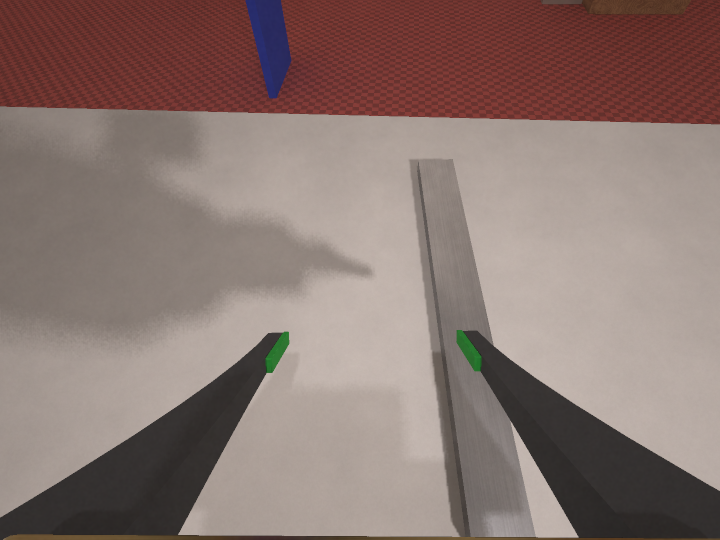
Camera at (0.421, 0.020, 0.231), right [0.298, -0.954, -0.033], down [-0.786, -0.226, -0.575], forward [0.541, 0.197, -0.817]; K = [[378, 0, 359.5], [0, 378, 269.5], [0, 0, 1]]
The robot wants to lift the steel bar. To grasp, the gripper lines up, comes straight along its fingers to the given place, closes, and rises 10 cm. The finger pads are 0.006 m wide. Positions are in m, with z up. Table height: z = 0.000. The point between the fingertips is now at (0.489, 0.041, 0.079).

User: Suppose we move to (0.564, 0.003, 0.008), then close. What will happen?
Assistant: It's held firmly, and lifts cleanly.

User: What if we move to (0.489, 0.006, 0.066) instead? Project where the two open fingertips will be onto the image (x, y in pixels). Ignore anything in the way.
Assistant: (365, 369) and (529, 368)

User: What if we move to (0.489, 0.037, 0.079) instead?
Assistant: (297, 339) and (464, 338)
